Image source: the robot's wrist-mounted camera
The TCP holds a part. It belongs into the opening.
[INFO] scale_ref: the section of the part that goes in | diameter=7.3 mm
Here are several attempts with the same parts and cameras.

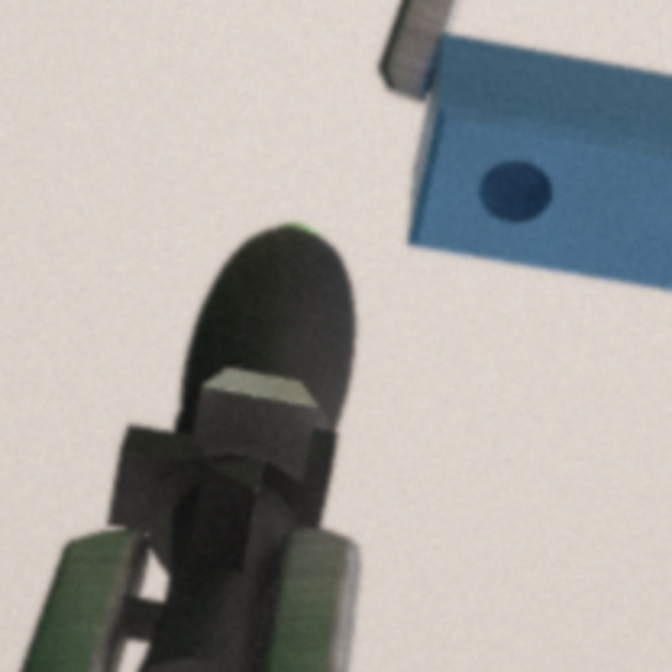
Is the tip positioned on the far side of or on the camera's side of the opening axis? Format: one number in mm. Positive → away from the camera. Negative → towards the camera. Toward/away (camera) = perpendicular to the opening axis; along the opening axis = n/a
6.5
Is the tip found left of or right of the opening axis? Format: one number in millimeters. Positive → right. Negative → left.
-22.2
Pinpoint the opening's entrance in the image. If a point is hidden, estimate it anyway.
(515, 192)
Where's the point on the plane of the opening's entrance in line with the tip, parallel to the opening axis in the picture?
(298, 228)

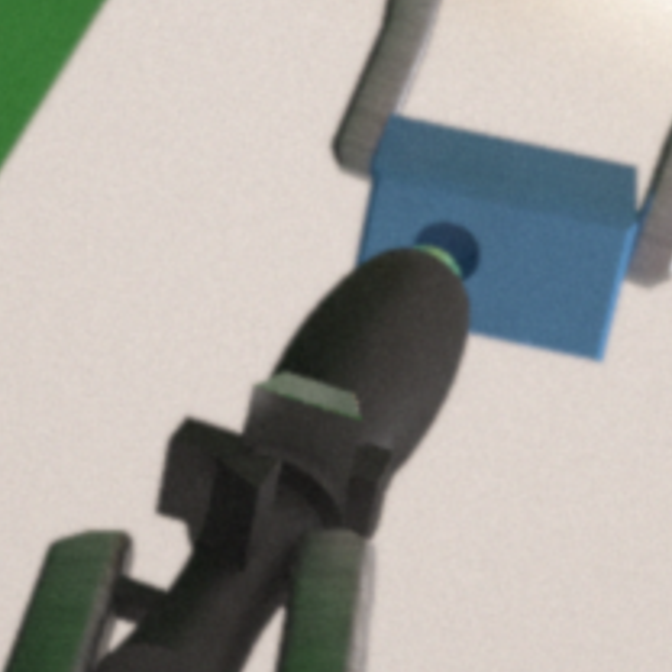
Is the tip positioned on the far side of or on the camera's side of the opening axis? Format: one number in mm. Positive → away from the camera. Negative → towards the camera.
-4.7
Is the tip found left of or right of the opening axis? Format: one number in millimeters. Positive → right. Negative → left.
-1.3
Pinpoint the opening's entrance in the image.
(445, 253)
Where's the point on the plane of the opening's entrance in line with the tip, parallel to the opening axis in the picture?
(442, 213)
